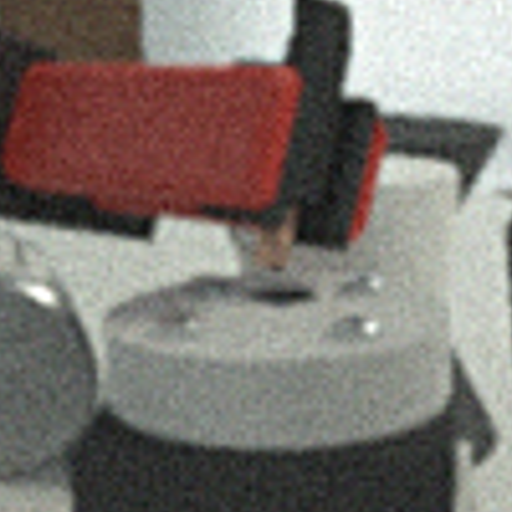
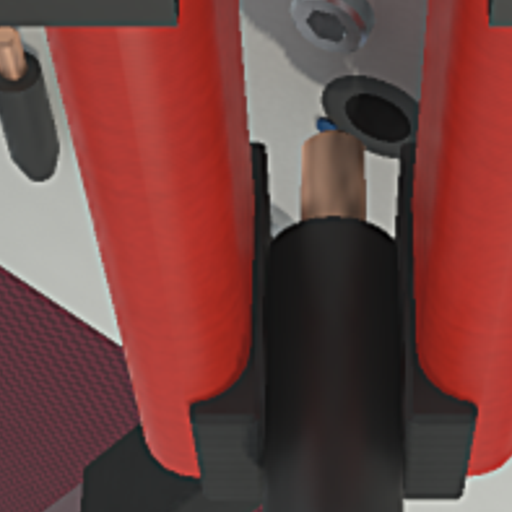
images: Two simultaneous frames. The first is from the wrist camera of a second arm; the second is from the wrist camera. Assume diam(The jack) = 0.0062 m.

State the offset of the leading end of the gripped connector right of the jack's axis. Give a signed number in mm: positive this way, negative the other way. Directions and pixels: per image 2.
-2.5
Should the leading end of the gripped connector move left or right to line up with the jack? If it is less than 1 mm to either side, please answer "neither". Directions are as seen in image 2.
Right
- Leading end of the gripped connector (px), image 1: (267, 267)
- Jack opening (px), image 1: (283, 296)
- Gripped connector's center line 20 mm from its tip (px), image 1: (297, 144)
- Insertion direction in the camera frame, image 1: [0.05, 0.92, 0.40]
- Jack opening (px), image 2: (377, 118)
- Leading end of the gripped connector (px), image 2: (333, 143)
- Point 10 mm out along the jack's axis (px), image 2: (334, 205)
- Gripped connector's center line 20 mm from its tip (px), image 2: (333, 347)
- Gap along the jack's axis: 4.8 mm
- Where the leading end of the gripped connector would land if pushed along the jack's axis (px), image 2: (354, 101)
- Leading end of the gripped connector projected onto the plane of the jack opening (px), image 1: (268, 297)
